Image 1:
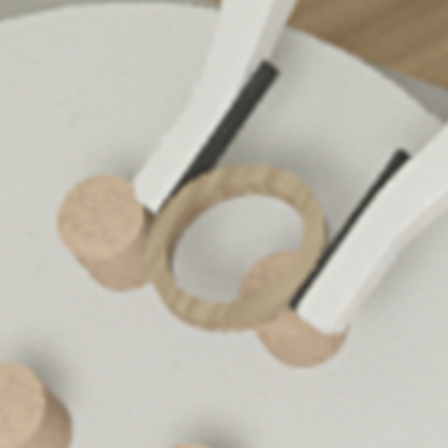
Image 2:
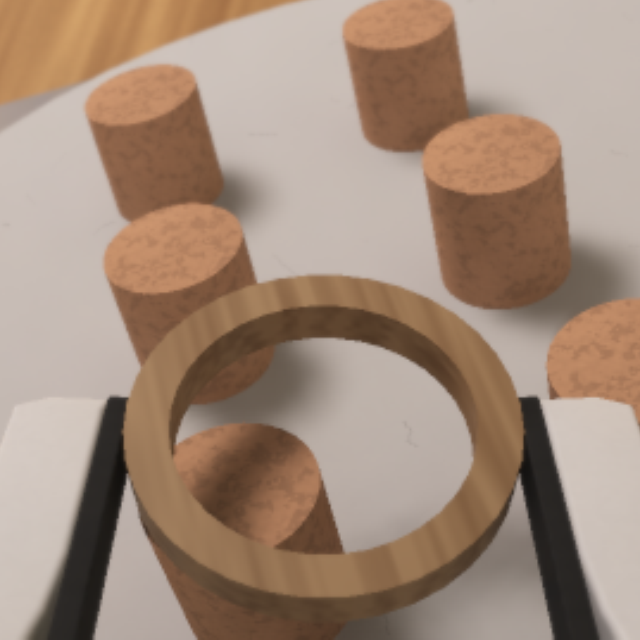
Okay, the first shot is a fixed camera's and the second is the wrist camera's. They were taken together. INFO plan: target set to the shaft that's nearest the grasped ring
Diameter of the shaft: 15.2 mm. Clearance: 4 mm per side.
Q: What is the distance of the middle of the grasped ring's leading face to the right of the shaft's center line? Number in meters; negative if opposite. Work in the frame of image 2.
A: 0.0081

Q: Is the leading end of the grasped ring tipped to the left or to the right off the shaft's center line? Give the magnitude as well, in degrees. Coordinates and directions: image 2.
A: left, 8°

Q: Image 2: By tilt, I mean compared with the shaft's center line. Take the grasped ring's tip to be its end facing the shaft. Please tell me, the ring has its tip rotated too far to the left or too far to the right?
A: Too far to the left.

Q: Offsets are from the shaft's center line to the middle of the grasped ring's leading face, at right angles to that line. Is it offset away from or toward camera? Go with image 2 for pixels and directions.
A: Toward

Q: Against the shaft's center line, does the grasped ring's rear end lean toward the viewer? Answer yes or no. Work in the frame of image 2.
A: yes
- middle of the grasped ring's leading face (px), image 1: [241, 255]
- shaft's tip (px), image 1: [283, 294]
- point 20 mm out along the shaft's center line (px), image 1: [254, 251]
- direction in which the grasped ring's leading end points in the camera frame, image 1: [0.24, 0.55, 0.80]
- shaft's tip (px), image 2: [228, 489]
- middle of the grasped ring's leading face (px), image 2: [323, 451]
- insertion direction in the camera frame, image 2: [0.19, 0.87, 0.46]
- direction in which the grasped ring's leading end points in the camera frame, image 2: [0.00, 0.81, 0.59]
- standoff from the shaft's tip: 0.0037 m
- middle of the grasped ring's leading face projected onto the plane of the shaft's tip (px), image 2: [332, 482]
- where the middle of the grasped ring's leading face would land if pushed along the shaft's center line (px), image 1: [247, 262]

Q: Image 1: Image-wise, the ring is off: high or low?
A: High

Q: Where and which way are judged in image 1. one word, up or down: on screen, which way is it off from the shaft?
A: up
